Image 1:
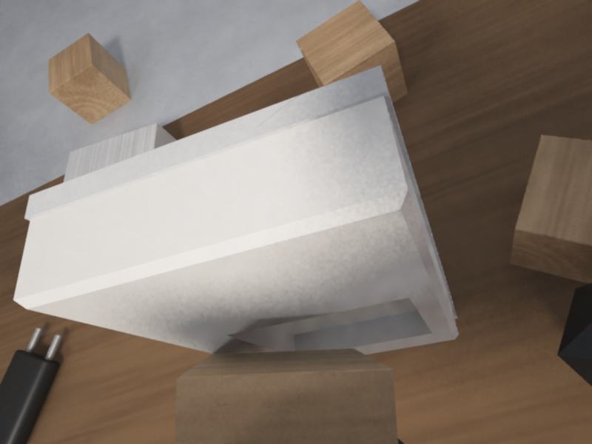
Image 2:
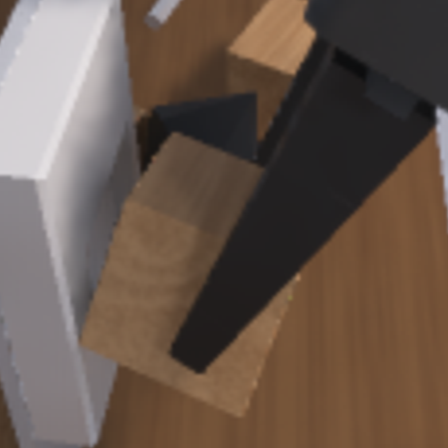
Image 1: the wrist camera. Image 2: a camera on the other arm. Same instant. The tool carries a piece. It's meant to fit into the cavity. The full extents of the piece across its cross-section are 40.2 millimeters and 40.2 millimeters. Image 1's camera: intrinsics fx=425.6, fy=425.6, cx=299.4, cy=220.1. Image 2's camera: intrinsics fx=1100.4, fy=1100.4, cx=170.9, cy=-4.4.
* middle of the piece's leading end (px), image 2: (127, 232)

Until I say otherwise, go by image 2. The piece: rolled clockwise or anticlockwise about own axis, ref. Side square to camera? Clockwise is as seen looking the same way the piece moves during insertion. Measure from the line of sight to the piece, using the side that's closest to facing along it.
anticlockwise
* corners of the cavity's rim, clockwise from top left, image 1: (226, 335), (409, 297), (432, 333), (296, 357)
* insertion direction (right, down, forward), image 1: [-0.10, -0.88, 0.46]
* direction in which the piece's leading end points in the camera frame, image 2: [-0.92, -0.36, 0.16]
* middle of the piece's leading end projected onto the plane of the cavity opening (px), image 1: (281, 331)
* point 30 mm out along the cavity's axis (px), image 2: (230, 250)

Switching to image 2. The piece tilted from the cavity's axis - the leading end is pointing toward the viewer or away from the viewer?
toward

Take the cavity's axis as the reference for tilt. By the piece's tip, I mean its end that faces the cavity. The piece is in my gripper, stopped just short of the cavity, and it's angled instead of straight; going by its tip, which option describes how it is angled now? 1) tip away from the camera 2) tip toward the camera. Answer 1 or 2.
2

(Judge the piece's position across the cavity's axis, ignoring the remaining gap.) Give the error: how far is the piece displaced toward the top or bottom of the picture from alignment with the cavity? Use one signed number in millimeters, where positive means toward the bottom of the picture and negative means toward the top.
-1.2 mm
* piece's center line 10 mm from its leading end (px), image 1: (285, 405)
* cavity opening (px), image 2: (116, 236)
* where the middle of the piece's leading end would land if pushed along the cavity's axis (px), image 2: (100, 229)

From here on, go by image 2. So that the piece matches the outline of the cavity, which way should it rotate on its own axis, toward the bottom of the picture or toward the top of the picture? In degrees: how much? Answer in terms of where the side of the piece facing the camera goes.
24° down

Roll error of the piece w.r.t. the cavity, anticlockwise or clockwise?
clockwise
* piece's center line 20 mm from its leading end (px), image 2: (203, 265)

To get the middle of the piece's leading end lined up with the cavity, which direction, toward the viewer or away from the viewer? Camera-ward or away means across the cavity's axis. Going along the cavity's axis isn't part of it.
away

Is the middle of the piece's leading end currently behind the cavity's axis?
no

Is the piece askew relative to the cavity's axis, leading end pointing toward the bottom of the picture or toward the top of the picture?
up
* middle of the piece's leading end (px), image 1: (284, 359)
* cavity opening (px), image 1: (340, 334)
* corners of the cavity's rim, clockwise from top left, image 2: (128, 118), (141, 224), (104, 356), (85, 251)
